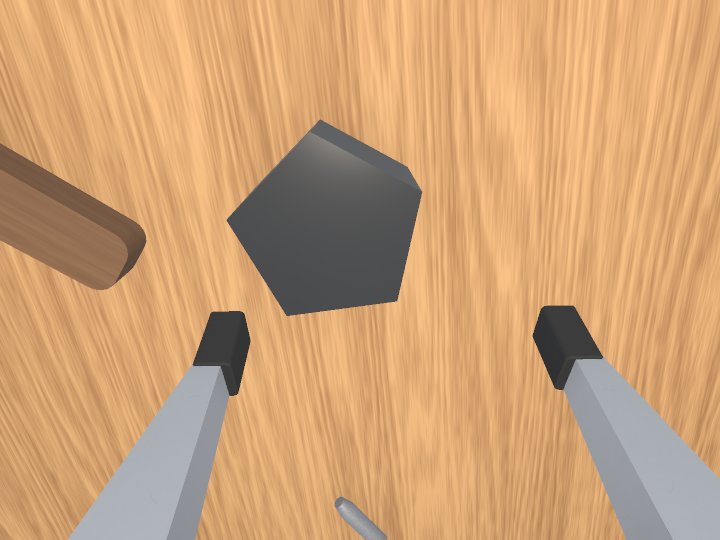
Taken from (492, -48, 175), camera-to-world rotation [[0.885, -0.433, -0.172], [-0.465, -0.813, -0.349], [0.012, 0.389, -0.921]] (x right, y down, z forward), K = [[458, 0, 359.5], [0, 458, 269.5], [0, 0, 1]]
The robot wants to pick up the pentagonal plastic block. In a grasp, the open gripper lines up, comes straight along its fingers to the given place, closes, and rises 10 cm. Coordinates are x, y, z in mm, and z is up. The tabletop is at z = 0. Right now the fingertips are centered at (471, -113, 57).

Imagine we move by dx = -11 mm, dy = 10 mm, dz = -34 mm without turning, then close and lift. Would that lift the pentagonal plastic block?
Yes

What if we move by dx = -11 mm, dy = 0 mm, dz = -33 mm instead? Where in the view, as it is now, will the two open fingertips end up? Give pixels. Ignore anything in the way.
(242, 293) and (475, 289)
